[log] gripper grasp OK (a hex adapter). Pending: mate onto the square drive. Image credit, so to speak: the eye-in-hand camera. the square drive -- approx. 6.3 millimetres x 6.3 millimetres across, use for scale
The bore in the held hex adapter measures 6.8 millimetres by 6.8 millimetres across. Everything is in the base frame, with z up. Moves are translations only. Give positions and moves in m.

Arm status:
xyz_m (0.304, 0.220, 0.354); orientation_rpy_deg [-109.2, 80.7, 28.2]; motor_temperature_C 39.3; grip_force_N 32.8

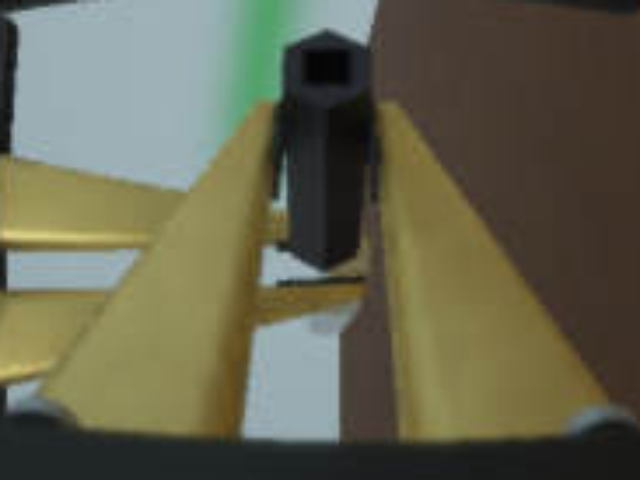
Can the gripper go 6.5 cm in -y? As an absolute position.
(0.304, 0.155, 0.354)
